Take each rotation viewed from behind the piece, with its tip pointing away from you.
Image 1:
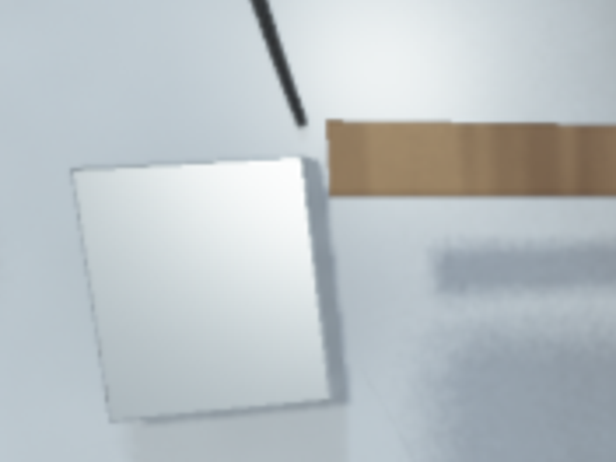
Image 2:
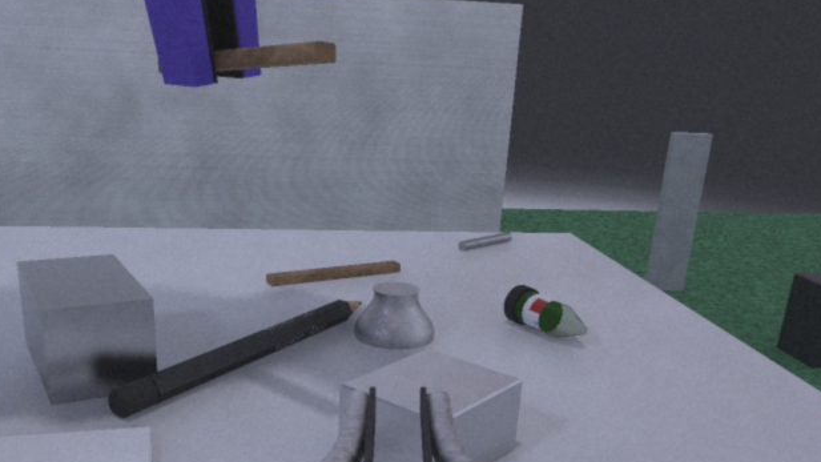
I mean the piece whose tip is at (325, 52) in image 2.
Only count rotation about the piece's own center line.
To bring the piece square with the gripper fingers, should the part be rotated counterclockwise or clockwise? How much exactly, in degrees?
11 degrees clockwise
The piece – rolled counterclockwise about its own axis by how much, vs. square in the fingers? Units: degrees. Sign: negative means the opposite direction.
11
